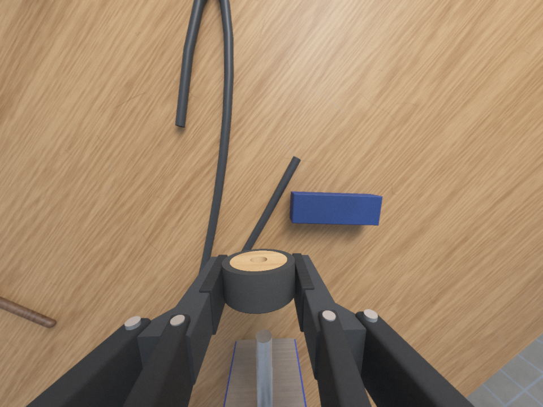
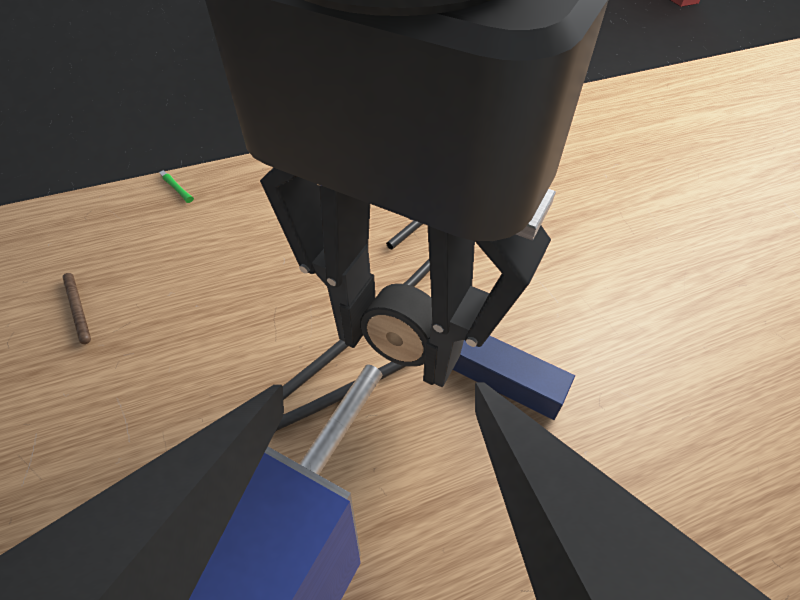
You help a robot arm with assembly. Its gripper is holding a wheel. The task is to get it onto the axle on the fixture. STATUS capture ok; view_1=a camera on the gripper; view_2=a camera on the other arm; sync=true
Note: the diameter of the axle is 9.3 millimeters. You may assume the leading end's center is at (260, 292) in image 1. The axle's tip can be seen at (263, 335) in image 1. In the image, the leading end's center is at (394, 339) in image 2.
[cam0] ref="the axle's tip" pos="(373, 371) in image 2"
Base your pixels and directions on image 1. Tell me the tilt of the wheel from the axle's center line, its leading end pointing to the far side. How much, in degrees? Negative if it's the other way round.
-5

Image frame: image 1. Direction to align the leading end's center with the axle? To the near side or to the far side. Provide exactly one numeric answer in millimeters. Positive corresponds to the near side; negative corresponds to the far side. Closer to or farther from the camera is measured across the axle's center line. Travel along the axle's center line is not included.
5.5

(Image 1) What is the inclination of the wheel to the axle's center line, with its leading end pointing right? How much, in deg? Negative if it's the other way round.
1

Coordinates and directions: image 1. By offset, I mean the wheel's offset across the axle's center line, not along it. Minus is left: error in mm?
-1.6 mm
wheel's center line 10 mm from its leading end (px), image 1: (259, 275)
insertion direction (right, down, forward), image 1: [0.00, 0.98, 0.19]
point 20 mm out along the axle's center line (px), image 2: (394, 340)
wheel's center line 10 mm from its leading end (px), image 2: (403, 325)
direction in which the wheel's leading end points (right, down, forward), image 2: [-0.45, 0.63, -0.63]
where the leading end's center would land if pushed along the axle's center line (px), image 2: (370, 375)
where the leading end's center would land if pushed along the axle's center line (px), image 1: (260, 328)

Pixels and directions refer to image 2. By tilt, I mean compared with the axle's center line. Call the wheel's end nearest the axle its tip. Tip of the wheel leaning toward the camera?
Yes
